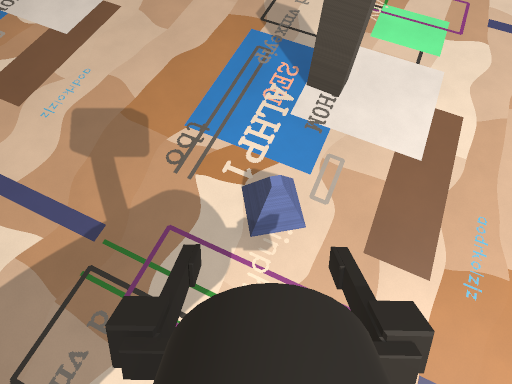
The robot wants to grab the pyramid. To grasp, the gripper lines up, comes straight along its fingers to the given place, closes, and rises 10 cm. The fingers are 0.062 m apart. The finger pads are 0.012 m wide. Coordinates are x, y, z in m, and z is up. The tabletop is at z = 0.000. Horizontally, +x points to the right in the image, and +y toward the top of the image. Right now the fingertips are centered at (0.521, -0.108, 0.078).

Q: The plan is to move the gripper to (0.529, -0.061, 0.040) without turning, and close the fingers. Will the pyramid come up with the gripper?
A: No.

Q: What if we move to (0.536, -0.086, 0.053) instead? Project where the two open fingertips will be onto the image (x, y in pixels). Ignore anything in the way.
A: (235, 228) and (341, 230)
